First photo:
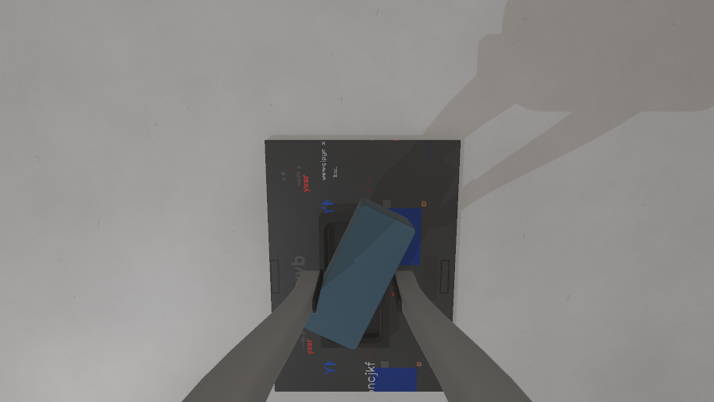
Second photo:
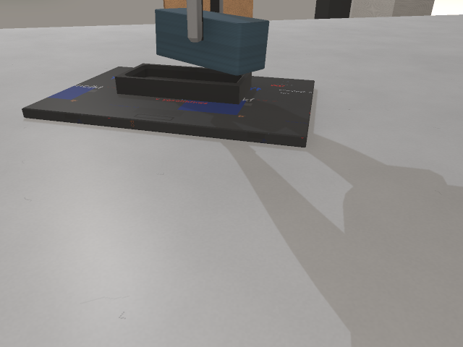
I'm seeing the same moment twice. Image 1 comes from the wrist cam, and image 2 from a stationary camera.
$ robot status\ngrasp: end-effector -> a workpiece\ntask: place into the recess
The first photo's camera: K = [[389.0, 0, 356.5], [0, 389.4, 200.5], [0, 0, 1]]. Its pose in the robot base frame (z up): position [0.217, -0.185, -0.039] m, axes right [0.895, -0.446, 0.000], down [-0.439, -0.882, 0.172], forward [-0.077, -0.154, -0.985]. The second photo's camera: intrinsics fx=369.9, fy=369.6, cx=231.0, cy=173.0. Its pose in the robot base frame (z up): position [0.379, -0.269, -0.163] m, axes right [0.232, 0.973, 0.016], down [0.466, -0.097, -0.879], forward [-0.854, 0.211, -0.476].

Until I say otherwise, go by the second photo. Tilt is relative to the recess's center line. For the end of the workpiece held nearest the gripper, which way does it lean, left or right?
right
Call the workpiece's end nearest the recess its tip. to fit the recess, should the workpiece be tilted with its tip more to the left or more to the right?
right
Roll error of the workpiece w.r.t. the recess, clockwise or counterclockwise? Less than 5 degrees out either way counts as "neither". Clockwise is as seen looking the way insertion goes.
Clockwise
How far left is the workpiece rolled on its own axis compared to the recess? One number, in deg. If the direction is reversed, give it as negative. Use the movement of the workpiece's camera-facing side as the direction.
26
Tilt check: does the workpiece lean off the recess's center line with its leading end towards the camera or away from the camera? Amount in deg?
Away, 1 degree
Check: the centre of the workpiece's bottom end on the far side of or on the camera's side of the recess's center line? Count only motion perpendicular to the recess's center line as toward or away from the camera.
Camera's side
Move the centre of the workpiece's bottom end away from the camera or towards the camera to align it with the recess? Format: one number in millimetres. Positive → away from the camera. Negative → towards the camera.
5.6
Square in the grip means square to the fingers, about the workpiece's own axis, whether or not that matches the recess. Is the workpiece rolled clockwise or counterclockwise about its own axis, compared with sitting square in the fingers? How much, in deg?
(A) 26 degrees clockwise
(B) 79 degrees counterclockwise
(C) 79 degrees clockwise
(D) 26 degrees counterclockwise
A
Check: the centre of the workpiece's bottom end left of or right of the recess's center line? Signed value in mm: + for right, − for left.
11.6
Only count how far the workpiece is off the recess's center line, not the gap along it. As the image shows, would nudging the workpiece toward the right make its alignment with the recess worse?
Yes
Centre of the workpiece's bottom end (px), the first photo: [358, 263]
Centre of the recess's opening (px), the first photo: [354, 284]
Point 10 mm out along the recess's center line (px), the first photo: [354, 293]
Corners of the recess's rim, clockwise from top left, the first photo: [327, 225], [382, 225], [380, 339], [329, 339]
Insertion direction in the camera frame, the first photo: [0.00, -0.17, 0.99]
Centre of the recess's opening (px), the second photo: [186, 73]
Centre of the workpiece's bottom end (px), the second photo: [208, 61]
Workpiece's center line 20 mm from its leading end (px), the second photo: [209, 18]
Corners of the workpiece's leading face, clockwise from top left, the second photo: [154, 54], [186, 49], [266, 68], [236, 76]
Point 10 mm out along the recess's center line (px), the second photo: [185, 53]
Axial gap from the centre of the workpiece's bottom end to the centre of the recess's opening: 7.3 mm
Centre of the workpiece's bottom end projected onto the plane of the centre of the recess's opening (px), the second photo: [208, 76]
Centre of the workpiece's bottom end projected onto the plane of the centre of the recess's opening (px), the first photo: [358, 257]
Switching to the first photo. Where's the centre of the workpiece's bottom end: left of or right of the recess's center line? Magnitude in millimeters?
Right, 1.7 mm
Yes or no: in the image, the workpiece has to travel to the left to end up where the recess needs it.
Yes
